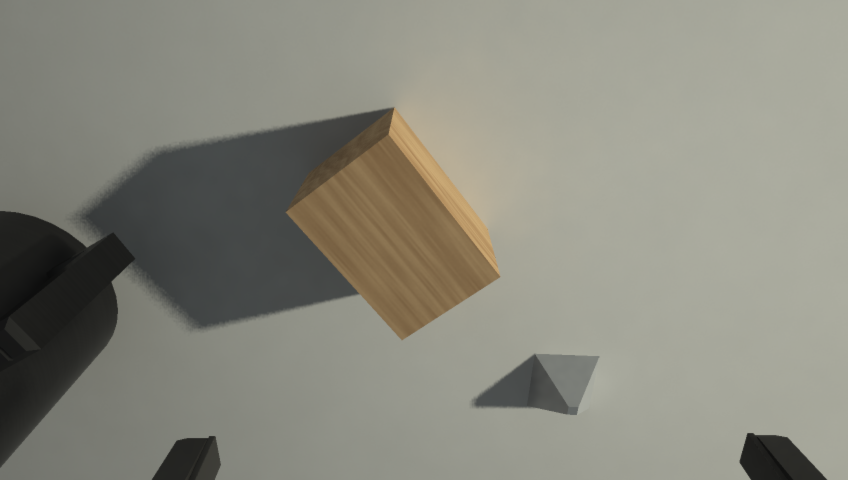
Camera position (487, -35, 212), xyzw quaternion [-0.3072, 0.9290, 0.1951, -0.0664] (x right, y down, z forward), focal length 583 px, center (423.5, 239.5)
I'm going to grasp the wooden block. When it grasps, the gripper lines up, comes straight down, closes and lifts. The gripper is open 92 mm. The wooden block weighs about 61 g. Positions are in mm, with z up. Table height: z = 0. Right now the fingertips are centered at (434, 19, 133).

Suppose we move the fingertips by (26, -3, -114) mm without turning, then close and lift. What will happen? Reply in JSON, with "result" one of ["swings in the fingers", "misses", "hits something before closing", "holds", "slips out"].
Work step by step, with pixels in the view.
Open fingertips: (259, 165) and (529, 164)
Their height above the table: 19 mm
Way in: clear.
The fingers overlap it by 22 mm from their tips.
They meet a corner or a slope.
That's too steep for friction to hold.
Answer: {"result": "slips out"}

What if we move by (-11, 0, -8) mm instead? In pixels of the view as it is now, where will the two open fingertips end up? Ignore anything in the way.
(283, 445) and (759, 443)

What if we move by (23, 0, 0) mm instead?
(94, 385) and (648, 383)
